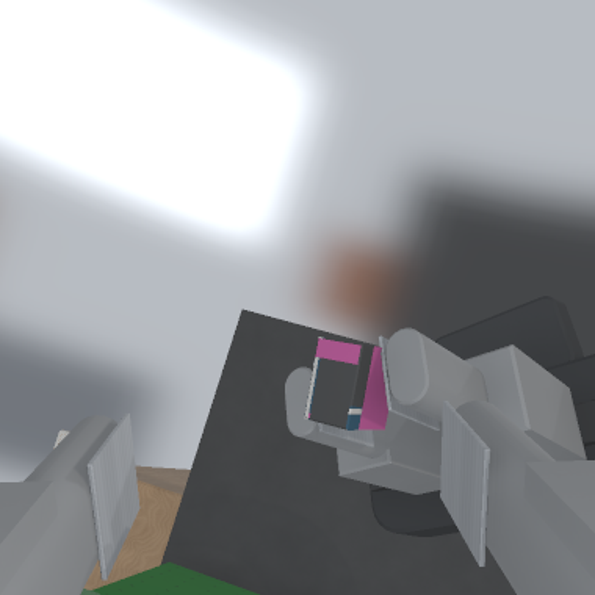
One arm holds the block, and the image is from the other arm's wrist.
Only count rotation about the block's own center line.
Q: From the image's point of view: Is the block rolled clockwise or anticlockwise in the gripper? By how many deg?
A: clockwise, 27 degrees

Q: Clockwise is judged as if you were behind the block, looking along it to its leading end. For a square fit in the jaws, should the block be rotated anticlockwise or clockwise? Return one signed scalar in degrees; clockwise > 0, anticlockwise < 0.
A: 27
